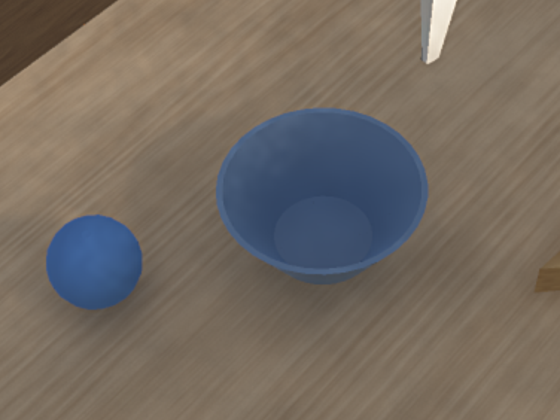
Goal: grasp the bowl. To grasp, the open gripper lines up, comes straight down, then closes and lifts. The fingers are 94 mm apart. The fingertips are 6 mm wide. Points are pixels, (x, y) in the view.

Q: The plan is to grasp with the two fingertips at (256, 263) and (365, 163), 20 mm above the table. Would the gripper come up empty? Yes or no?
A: Yes
